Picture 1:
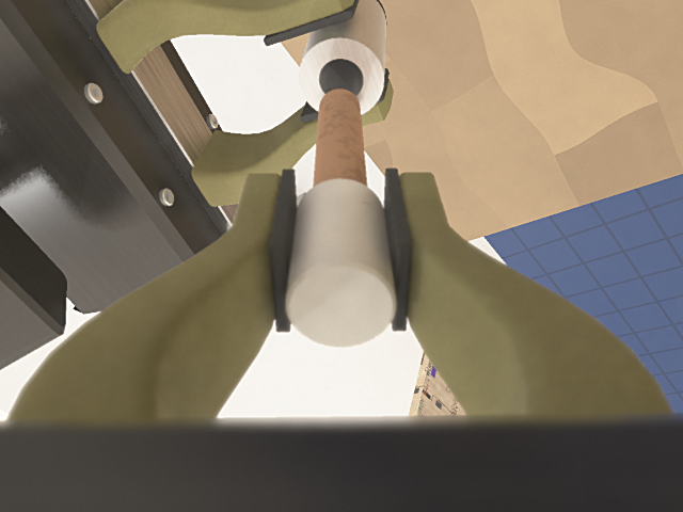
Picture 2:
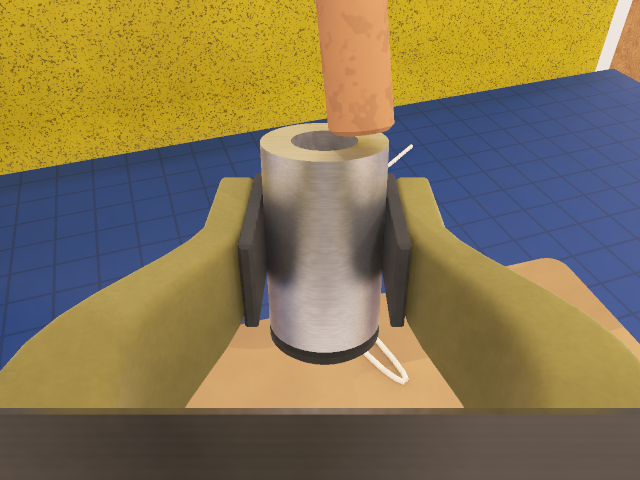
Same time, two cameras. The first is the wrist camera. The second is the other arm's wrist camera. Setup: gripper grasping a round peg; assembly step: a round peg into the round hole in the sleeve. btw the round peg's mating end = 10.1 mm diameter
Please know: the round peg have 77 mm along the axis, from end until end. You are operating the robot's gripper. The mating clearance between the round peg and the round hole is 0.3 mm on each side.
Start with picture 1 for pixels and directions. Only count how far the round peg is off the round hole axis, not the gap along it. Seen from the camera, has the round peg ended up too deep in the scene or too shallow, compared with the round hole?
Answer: Too deep
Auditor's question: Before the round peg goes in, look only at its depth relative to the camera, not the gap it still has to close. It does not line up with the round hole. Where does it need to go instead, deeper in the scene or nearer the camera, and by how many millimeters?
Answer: Nearer the camera, 6 mm
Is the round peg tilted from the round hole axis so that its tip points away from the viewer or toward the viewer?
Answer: Away
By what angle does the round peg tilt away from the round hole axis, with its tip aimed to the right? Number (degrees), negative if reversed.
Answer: -3
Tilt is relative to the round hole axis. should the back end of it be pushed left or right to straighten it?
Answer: left
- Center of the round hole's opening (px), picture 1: (341, 80)
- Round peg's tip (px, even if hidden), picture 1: (339, 108)
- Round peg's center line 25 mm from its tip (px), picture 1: (339, 150)
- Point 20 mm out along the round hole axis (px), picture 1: (334, 122)
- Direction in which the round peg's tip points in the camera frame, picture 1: [-0.01, -0.56, 0.83]
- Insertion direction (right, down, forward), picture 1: [0.07, -0.67, 0.74]
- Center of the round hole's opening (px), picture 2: (324, 140)
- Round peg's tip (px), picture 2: (361, 130)
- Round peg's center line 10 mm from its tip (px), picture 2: (356, 62)
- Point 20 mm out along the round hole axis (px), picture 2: (324, 4)
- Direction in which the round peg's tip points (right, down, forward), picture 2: [0.10, 0.94, 0.34]
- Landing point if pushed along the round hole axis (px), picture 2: (361, 144)
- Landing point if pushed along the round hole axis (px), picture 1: (340, 103)
